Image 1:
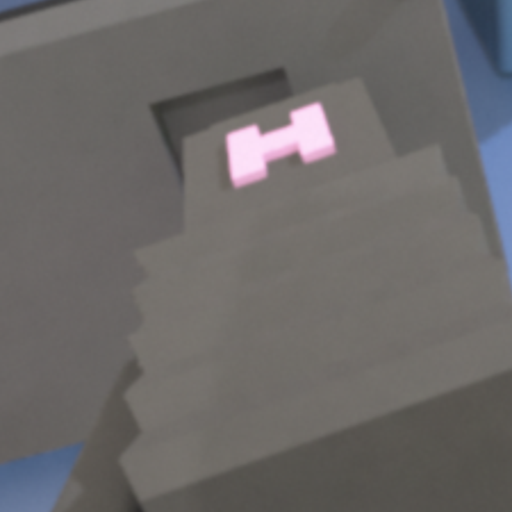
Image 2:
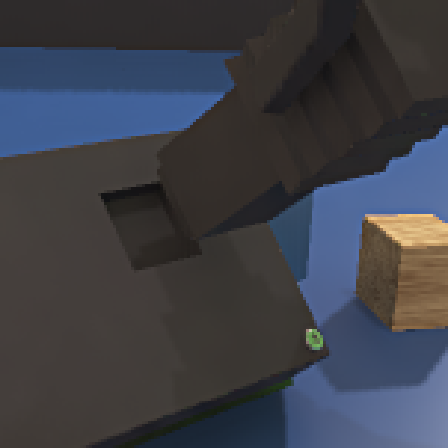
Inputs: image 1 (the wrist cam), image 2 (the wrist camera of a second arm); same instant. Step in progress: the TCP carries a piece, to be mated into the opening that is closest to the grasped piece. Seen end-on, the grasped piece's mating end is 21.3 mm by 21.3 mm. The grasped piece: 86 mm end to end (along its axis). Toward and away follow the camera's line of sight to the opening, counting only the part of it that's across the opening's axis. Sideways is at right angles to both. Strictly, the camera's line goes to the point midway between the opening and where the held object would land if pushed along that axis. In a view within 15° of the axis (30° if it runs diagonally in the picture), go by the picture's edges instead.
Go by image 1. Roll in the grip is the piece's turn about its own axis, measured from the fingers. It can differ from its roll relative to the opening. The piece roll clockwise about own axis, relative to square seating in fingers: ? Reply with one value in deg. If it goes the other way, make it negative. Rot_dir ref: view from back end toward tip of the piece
-16.5
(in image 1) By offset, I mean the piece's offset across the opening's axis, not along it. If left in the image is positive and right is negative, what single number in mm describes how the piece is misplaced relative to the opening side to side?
-9 mm
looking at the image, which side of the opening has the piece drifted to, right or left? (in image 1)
right
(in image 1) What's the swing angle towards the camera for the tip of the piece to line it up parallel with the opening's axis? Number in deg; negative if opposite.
-0.7
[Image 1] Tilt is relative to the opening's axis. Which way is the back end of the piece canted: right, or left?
It's canted right.
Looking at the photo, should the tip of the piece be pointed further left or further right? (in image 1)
It should be pointed further right.
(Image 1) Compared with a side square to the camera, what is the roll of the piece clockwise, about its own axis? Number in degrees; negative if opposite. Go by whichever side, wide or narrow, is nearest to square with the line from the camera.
-5.9
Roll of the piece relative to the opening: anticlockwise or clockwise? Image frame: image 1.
anticlockwise
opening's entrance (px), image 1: (237, 147)
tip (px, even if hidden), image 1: (292, 157)
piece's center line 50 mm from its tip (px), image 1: (335, 332)
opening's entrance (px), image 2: (151, 224)
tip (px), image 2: (198, 200)
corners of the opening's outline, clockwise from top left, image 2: (99, 193), (168, 179), (202, 254), (133, 271)
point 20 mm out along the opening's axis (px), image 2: (186, 191)
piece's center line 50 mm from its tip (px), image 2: (316, 111)
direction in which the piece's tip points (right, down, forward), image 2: [-0.58, 0.40, 0.71]
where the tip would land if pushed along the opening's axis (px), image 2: (179, 217)
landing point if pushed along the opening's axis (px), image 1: (292, 132)
